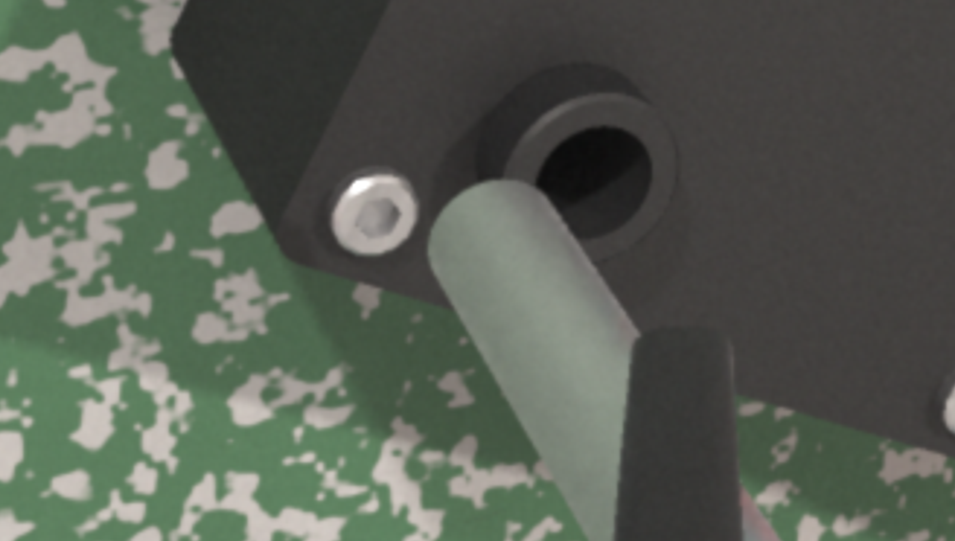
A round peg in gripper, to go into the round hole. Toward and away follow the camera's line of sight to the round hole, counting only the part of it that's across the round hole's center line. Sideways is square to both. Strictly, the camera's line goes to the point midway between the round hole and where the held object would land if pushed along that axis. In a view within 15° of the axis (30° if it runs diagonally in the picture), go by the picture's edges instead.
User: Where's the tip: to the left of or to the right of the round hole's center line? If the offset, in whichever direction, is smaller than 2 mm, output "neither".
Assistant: Left
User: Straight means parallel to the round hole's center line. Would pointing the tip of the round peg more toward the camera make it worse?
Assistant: Yes
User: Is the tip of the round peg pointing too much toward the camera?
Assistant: Yes
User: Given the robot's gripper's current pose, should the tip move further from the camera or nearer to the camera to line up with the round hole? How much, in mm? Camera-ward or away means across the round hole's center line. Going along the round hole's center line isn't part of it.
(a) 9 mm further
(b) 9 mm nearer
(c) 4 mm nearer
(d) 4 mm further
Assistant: a
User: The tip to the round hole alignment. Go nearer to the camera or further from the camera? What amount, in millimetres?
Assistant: Further, 9 mm
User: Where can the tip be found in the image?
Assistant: (492, 238)
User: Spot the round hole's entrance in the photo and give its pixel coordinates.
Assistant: (593, 183)
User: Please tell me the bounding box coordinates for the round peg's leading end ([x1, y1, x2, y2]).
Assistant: [428, 179, 555, 296]
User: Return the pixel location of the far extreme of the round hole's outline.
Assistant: (624, 224)
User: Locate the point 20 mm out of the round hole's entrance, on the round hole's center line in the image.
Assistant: (713, 328)
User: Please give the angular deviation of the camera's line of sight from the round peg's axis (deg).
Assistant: 36°
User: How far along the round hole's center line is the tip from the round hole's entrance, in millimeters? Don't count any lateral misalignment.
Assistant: 11 mm
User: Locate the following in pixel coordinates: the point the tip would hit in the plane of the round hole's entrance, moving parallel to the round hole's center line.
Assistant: (438, 162)
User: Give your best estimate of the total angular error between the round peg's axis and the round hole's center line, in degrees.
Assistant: 3°
